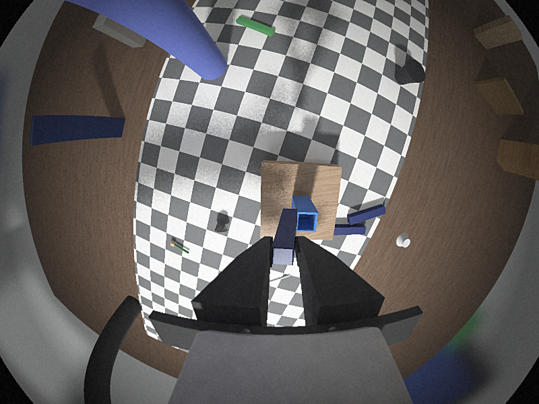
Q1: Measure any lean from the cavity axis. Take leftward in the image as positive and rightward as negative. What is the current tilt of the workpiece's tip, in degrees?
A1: -7.5°
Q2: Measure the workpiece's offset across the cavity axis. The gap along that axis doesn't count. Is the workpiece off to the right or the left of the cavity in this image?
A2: The left
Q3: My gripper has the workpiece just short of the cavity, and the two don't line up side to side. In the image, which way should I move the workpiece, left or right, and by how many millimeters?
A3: Right, 16.8 mm
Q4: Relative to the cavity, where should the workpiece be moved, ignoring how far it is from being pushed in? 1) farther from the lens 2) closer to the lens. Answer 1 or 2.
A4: 1
